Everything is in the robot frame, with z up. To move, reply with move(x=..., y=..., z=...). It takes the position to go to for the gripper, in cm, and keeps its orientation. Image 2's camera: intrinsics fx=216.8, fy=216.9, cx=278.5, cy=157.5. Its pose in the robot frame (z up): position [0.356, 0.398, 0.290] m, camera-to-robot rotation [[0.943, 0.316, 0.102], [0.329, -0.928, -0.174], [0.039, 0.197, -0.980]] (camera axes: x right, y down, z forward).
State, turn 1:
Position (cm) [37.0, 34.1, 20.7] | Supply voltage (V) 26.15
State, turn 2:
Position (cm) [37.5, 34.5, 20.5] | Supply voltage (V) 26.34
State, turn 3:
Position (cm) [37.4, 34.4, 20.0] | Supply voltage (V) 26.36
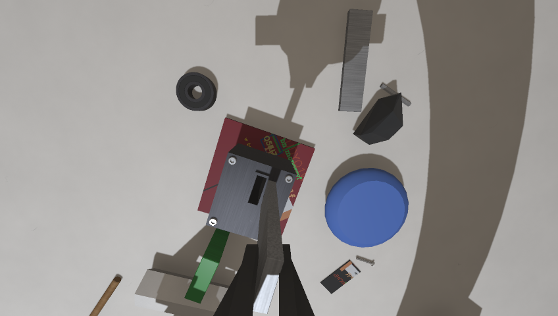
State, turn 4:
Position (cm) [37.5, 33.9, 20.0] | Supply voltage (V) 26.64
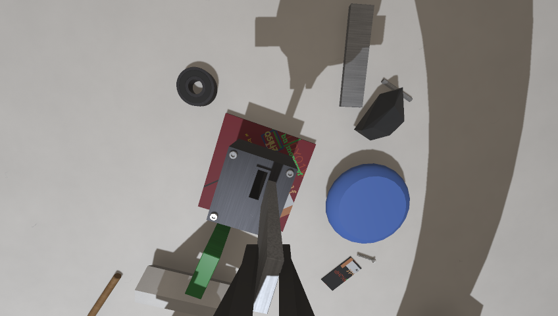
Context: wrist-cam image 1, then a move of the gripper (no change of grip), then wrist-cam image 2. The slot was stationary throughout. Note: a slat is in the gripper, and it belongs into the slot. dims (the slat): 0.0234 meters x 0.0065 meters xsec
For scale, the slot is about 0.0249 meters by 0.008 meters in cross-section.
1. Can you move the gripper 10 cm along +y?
move(x=37.5, y=43.9, z=20.0)
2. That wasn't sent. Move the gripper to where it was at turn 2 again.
move(x=37.5, y=34.5, z=20.5)
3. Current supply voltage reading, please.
26.64 V
